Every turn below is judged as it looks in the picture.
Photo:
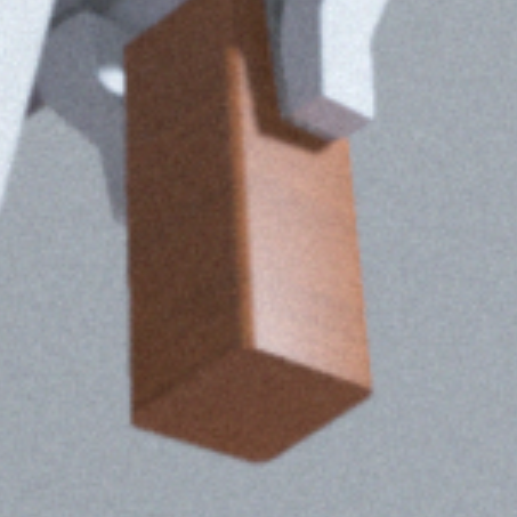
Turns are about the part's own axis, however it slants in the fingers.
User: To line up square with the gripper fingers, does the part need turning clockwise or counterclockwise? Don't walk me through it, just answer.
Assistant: clockwise
